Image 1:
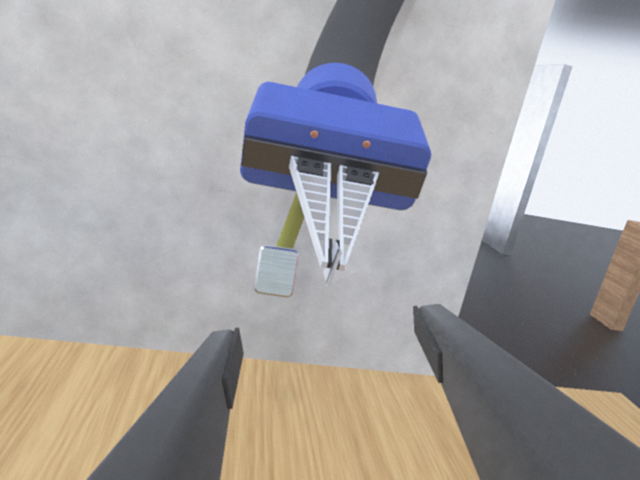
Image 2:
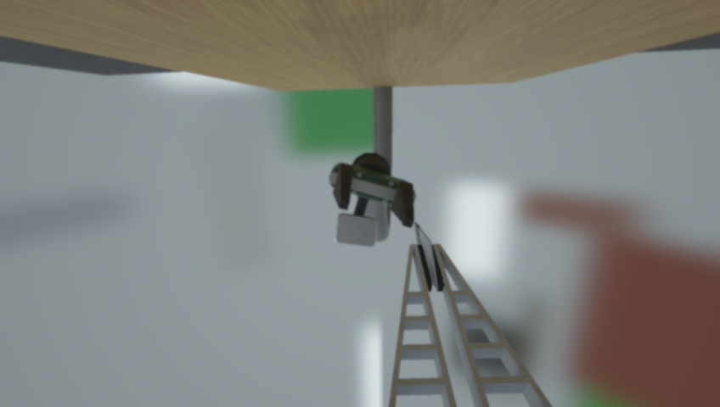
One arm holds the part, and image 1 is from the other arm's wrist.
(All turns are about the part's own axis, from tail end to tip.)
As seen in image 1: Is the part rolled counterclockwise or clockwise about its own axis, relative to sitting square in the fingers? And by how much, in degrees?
clockwise, 9 degrees
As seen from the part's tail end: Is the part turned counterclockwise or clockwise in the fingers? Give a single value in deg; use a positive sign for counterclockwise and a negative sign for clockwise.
9
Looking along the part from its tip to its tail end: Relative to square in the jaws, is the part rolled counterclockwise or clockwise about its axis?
clockwise
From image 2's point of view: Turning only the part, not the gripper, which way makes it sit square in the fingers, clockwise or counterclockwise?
clockwise
